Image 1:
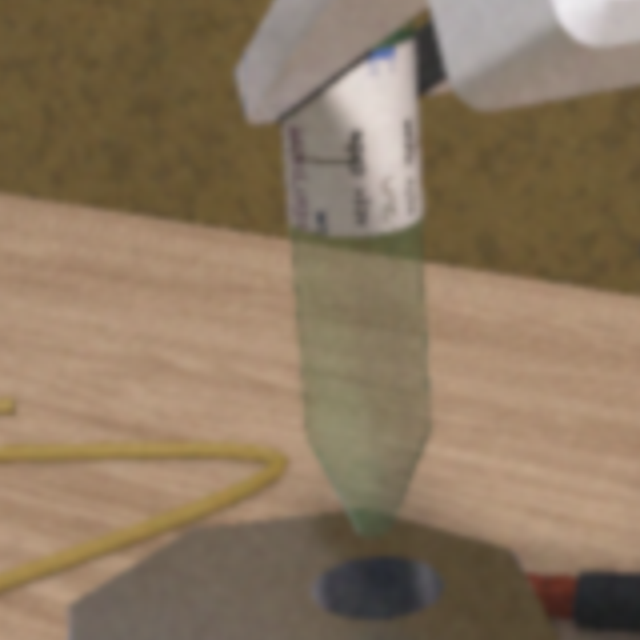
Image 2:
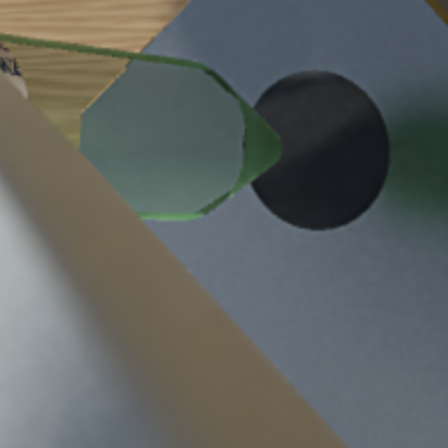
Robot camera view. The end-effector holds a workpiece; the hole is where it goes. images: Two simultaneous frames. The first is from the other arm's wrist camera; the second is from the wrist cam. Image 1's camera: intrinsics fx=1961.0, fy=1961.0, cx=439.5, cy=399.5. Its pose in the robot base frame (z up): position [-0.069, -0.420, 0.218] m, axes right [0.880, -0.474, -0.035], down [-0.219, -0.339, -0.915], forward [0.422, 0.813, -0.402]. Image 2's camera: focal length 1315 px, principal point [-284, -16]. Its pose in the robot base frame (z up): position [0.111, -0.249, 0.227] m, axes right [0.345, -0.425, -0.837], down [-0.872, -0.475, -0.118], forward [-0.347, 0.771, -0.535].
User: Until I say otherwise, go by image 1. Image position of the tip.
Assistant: [374, 531]

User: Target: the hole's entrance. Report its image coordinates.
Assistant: [377, 587]

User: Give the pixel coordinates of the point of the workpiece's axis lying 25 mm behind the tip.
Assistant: [366, 395]

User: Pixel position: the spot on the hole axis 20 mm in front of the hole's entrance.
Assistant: [371, 482]

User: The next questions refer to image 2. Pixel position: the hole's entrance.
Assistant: [312, 149]

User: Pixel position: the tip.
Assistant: [265, 147]

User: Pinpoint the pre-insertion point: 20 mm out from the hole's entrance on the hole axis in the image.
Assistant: [223, 142]

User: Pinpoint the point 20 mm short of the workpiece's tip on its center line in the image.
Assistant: [169, 138]

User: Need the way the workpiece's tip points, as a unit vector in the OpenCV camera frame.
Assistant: [0.84, 0.12, 0.53]

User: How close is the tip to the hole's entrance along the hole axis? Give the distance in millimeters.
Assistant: 11.0 mm

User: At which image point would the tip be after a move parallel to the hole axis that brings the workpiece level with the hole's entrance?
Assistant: [313, 151]

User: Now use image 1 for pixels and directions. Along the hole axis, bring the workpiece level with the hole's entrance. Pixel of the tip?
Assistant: [377, 588]

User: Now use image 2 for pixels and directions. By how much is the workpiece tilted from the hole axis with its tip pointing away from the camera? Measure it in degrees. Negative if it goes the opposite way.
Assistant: 0
